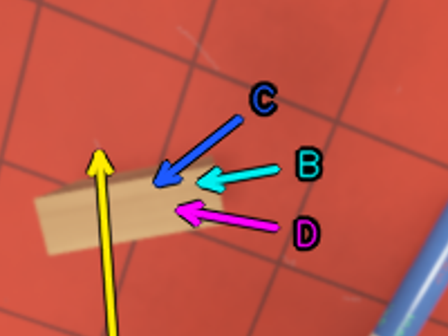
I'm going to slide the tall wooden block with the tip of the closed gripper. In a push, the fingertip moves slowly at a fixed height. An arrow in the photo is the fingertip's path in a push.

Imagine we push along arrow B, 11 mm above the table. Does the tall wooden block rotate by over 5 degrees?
No.
